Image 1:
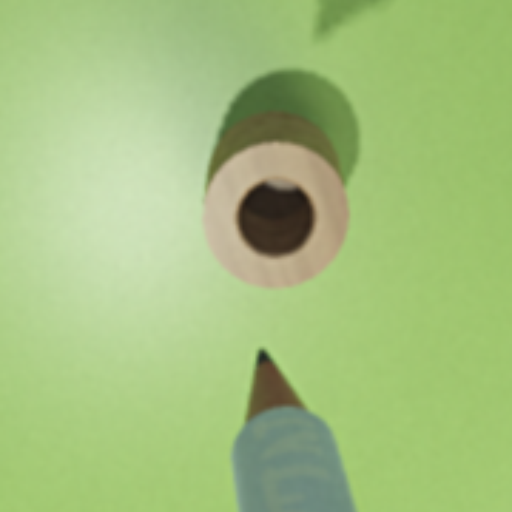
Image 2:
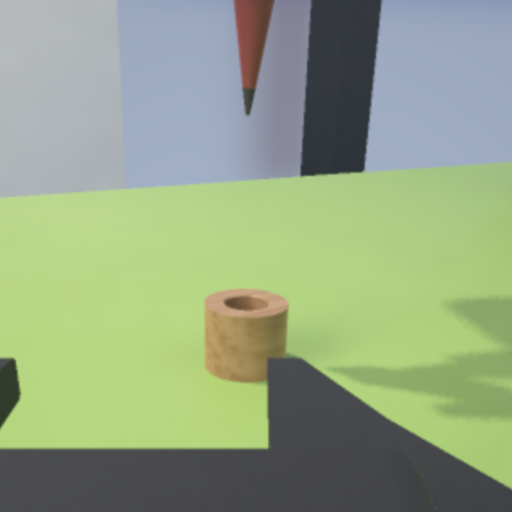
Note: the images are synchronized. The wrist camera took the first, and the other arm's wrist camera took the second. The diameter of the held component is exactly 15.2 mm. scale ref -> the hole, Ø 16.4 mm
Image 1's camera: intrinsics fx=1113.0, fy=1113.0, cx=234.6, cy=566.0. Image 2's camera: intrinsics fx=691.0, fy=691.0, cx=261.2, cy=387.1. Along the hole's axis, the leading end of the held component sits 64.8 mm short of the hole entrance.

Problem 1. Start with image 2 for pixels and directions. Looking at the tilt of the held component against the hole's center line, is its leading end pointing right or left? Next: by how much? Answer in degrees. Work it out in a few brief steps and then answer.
Leading end at (247, 115)
30 mm back along its center line: (253, 13)
If it were straight, that would be at (250, 13)
The difference has a component of 2.6 px right
At about 3.2 px/mm, that's 2.6 / 3.2 = 0.8 mm
Its rear end leans asin(0.8 / 30) = 2° that way, so its leading end points left
So: Left, 2°

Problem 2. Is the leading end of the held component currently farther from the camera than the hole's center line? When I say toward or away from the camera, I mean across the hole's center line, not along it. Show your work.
Image 2: leading end at (247, 115), hole at (246, 302)
Image 1: leading end at (262, 352), hole at (275, 218)
Let g be the gap along the axis, d the offset away from image 2's camera, and s the offset to the right in image 2
s ≈ -1.6 mm
In image 2 it looks 62.0 mm out along the axis: 0.94 g + 0.34 d = 62.0
In image 1 it looks -3.5 mm across the axis (right is positive): -0.95 d + 0.32 s = -3.5
Solving: g = 64.8 mm, d = 3.1 mm
So: Yes

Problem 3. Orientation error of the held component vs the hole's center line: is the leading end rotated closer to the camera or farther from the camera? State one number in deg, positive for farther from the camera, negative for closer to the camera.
+5
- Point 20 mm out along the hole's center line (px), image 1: (277, 252)
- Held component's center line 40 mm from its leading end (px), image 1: (288, 475)
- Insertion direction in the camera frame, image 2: [-0.04, 0.89, 0.45]
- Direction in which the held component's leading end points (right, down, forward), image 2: [-0.07, 0.85, 0.52]
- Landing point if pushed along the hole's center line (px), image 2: (242, 299)
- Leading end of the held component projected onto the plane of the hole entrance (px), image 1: (259, 222)

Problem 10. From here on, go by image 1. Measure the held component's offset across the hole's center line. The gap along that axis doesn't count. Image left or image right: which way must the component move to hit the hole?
Image right

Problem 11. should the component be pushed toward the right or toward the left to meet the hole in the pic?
toward the right
